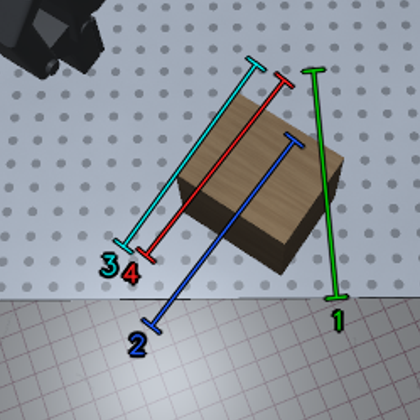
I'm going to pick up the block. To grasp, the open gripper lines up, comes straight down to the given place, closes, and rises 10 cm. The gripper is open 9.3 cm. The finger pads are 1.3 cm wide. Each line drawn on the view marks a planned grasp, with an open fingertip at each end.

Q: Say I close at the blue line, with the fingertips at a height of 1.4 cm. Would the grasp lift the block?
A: Yes
